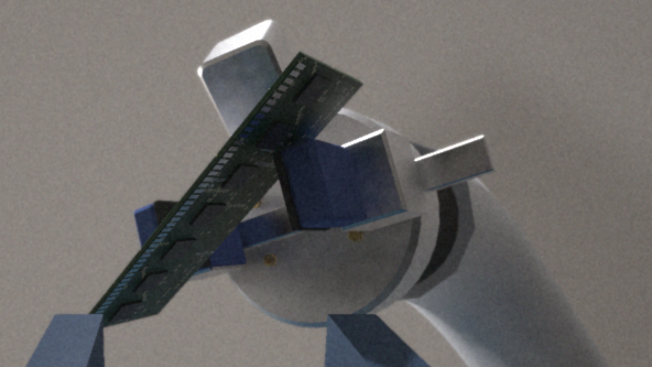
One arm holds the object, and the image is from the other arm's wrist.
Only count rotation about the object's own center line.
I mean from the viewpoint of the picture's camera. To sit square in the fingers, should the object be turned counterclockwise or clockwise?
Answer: Clockwise
